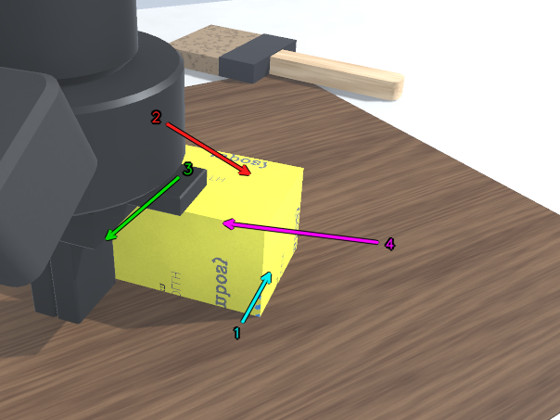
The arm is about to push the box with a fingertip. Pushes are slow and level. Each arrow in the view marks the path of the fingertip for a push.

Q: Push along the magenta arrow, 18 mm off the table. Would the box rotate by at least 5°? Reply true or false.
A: false

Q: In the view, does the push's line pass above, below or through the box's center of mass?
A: Through it

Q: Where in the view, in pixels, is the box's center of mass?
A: (196, 219)

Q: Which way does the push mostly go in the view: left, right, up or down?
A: left

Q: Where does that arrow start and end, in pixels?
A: From (377, 242) to (225, 223)
